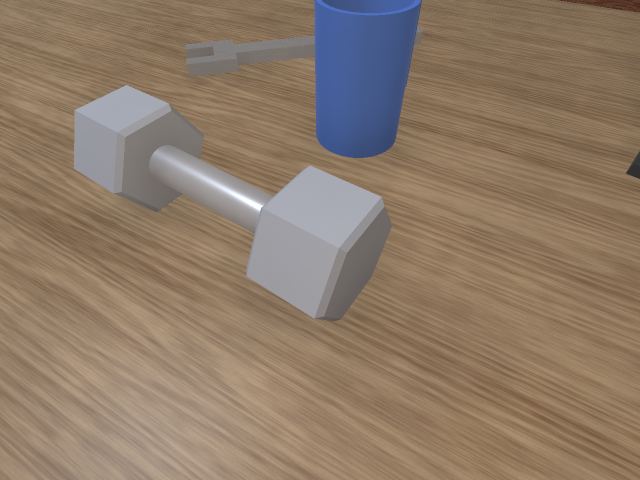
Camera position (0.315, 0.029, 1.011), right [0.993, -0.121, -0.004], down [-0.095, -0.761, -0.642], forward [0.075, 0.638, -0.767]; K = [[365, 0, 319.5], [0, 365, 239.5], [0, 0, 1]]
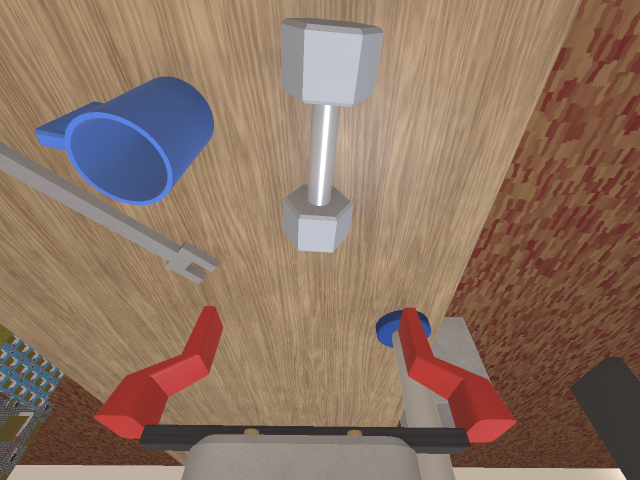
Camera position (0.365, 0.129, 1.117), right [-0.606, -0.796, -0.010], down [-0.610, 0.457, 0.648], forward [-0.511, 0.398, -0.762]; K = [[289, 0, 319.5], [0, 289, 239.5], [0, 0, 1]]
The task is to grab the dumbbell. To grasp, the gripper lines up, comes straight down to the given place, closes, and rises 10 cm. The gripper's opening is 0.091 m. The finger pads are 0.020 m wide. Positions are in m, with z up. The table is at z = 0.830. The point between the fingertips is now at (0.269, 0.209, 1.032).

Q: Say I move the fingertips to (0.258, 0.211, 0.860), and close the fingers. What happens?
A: It swings in the fingers, since they grip too far from its center of mass.

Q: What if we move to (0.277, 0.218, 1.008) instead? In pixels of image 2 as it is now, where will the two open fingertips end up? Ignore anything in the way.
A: (209, 280) and (370, 281)

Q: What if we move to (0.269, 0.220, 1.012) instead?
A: (216, 294) and (375, 296)
